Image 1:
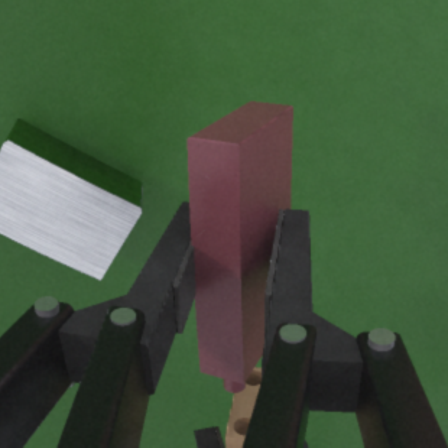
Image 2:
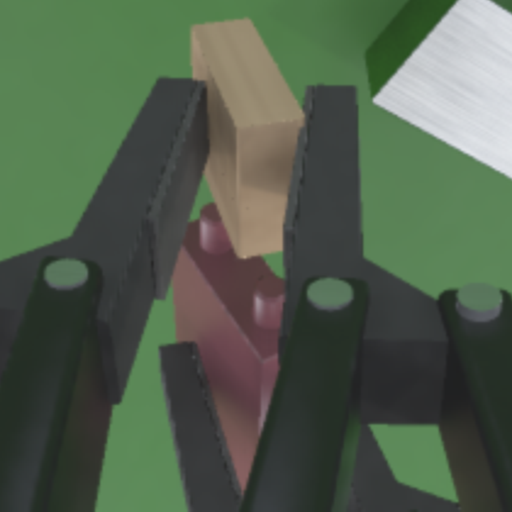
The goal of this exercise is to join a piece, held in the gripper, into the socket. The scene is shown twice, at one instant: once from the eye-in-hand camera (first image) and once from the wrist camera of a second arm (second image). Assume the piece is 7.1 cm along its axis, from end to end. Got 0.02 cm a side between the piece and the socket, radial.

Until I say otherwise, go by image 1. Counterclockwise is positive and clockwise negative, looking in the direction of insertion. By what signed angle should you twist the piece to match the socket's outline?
+14°
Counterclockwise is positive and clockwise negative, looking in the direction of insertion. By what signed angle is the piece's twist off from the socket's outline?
-14°
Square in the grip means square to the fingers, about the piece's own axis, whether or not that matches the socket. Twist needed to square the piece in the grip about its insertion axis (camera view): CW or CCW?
CCW
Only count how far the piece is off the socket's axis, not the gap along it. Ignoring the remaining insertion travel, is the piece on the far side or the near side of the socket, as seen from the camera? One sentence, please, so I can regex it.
It is on the far side.
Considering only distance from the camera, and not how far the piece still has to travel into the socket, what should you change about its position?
Move it closer to the camera
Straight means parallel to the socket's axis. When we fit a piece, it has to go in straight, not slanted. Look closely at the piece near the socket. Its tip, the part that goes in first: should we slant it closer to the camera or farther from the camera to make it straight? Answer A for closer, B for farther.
B
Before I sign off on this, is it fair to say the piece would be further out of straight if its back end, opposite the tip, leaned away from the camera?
Yes
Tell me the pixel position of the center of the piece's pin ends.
[248, 366]
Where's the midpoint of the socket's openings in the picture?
[249, 401]
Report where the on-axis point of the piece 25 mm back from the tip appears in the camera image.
[246, 292]
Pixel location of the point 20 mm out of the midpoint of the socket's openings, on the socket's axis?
[247, 355]
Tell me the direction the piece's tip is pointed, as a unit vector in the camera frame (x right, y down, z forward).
[-0.03, 0.97, 0.25]
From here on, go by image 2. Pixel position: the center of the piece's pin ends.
[242, 248]
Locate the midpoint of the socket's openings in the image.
[243, 196]
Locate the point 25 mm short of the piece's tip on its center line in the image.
[241, 333]
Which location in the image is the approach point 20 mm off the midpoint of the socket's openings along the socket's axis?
[244, 286]
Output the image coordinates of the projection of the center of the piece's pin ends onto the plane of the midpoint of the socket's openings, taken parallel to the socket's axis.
[242, 188]
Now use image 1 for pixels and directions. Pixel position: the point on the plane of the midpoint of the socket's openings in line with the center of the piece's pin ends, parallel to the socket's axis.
[249, 396]
